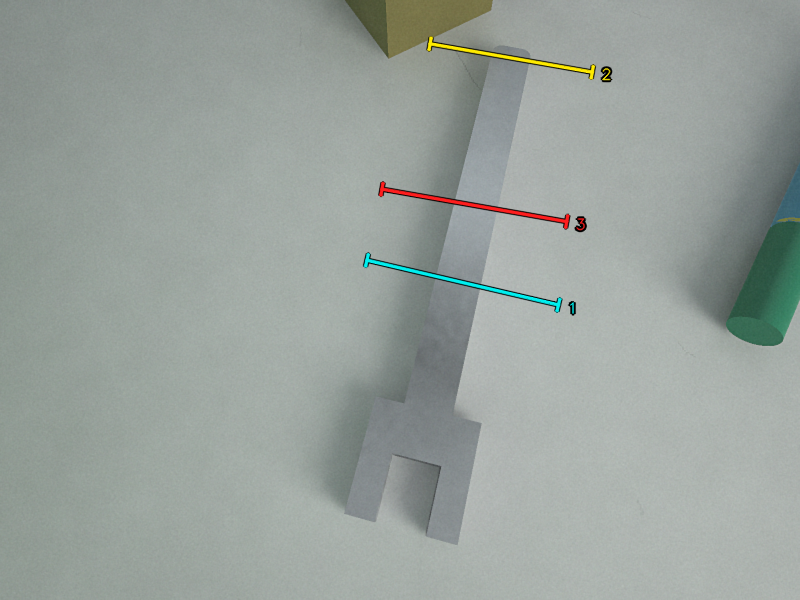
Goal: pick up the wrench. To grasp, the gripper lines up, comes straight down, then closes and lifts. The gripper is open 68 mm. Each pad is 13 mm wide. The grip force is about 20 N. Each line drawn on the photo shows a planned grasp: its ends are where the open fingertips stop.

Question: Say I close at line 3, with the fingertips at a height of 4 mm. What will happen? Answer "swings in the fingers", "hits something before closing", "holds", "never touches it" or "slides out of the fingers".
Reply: holds
